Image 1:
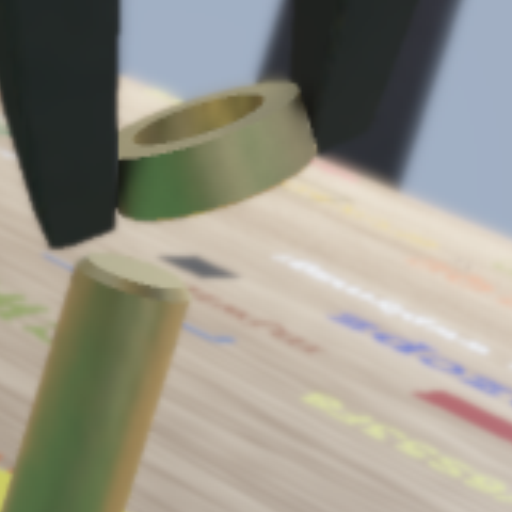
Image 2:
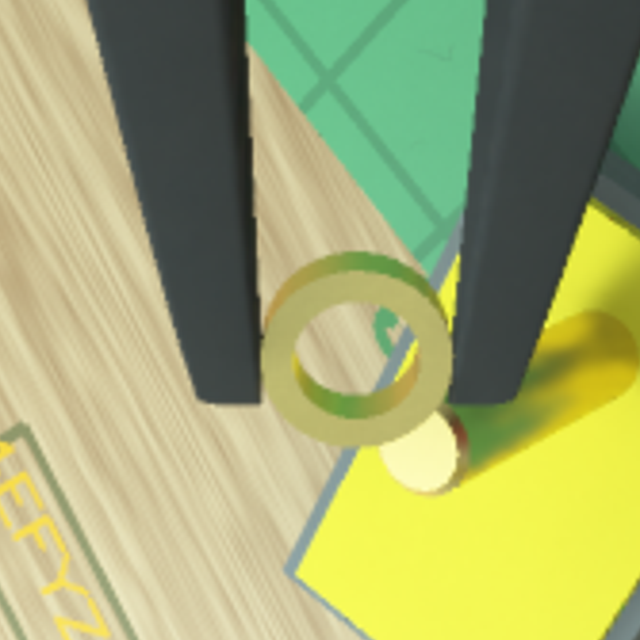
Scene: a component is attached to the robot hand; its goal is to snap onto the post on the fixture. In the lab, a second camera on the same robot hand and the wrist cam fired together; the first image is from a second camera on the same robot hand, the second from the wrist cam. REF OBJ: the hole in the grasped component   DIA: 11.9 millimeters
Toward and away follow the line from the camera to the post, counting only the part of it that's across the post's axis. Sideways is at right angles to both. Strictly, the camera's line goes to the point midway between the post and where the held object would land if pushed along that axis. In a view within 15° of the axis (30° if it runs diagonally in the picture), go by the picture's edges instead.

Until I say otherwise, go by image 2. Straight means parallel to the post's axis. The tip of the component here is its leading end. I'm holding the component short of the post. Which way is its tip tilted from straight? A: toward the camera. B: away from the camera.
B
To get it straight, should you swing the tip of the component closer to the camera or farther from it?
closer
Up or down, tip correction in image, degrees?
Down 22°
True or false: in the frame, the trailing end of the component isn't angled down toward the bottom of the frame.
False
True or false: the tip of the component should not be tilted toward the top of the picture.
True
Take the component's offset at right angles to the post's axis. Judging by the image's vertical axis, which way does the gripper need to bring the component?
Down
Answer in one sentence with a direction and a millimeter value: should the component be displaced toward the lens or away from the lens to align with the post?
It should be displaced 8.0 mm away from the lens.
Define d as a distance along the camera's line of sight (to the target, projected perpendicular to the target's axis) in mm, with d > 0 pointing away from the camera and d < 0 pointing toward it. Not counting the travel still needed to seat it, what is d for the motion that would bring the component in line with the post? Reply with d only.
8.0
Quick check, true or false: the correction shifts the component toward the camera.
False
